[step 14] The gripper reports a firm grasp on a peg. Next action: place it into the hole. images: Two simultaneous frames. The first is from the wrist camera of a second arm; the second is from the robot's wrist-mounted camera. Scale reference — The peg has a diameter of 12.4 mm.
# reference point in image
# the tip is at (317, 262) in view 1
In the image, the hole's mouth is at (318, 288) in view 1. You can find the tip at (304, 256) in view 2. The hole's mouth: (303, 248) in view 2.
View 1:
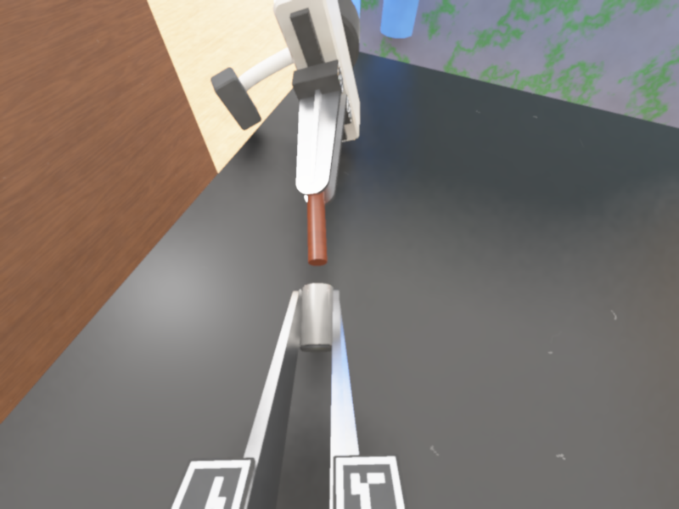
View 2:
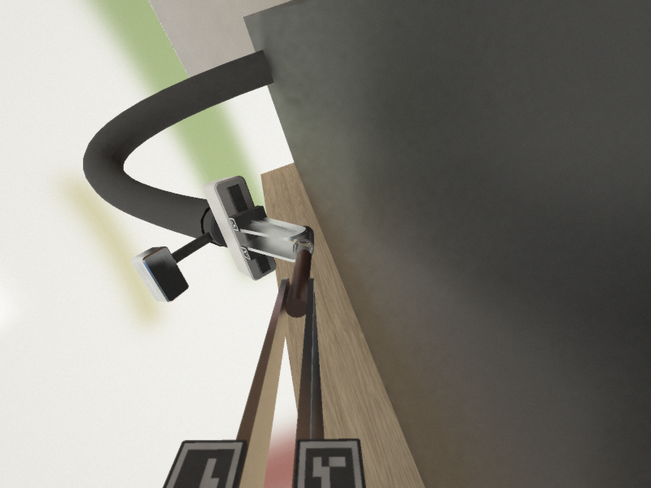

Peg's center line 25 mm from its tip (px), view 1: (316, 228)
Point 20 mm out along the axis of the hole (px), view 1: (318, 258)
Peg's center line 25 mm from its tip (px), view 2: (302, 270)
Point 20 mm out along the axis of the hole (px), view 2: (302, 258)
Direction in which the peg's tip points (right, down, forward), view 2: [-0.02, -0.36, 0.93]
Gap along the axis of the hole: 17.8 mm
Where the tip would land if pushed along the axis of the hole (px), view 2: (304, 247)
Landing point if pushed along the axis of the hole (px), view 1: (317, 288)

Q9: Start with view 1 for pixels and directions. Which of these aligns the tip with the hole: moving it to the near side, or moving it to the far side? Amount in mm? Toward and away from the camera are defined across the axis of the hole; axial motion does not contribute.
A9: 1.4 mm to the near side

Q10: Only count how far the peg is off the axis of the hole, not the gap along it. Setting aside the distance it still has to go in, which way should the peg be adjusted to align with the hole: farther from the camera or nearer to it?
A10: Nearer

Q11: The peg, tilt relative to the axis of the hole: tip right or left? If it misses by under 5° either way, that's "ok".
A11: ok

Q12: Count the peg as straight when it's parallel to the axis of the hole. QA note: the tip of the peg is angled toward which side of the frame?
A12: Right
